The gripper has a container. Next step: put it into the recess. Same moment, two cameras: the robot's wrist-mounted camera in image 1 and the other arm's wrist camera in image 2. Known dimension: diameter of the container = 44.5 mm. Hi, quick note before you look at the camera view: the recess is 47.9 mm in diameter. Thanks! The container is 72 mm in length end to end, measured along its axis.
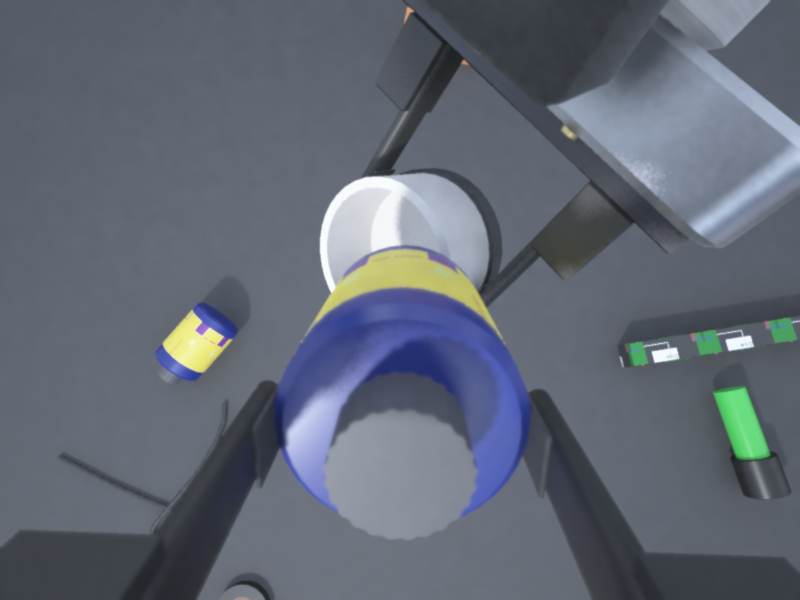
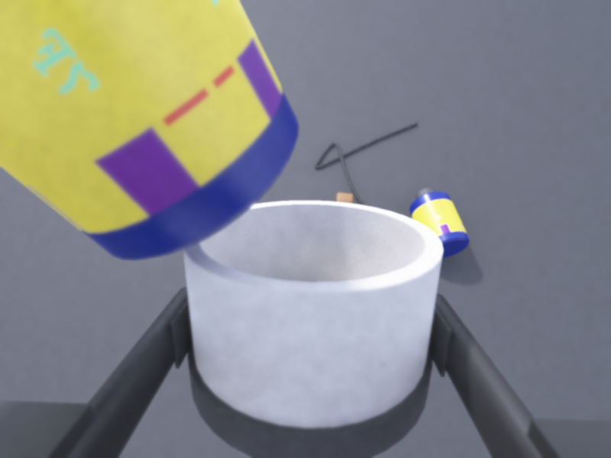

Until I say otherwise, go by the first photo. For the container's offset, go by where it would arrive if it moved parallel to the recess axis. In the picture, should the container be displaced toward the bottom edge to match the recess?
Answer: No
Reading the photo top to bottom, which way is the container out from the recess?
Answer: Toward the bottom
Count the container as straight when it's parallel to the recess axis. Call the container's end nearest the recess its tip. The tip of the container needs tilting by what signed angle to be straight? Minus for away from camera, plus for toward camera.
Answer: +32.4°
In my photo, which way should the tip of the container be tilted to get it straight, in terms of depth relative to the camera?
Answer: Toward the camera
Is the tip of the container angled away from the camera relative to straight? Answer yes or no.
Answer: yes
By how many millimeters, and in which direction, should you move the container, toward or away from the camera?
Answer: 11.0 mm away from the camera
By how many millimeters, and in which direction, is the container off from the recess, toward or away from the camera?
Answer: 11.0 mm toward the camera
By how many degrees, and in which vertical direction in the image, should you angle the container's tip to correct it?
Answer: 13.0° down
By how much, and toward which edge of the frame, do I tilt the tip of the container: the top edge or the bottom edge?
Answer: 13.0° toward the bottom edge
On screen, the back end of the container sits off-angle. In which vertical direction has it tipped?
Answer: Down
